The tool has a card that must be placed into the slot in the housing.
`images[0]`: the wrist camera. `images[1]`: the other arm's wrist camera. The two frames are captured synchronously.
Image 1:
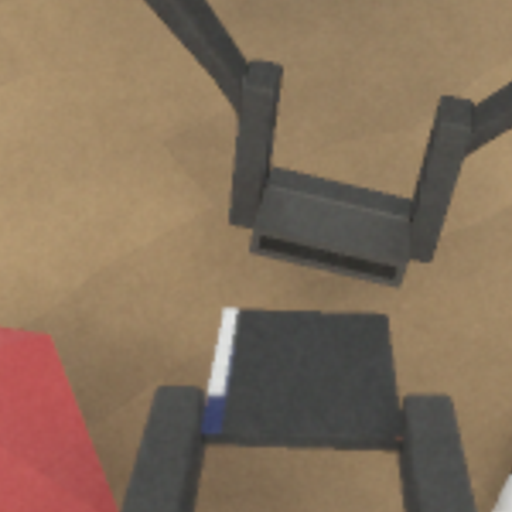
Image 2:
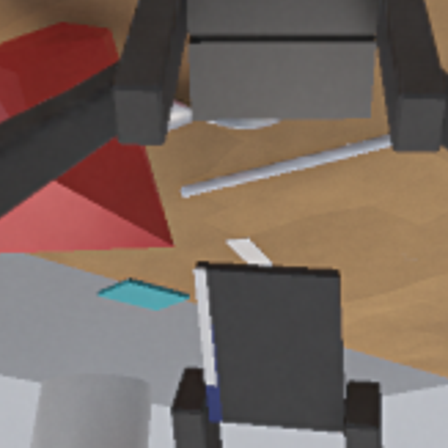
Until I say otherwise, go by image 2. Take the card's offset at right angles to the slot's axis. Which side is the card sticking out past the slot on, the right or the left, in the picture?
left

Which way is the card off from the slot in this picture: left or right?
left

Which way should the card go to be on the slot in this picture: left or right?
right

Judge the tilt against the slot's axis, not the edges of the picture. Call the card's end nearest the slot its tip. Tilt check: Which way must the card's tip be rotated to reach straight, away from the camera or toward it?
The tip must be rotated 9° toward the camera.

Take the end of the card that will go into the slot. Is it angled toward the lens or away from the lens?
Away from the lens

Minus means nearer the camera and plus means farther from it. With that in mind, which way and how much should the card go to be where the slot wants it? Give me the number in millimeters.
+6.6 mm

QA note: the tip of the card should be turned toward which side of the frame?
Right

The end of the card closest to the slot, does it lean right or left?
It leans left.
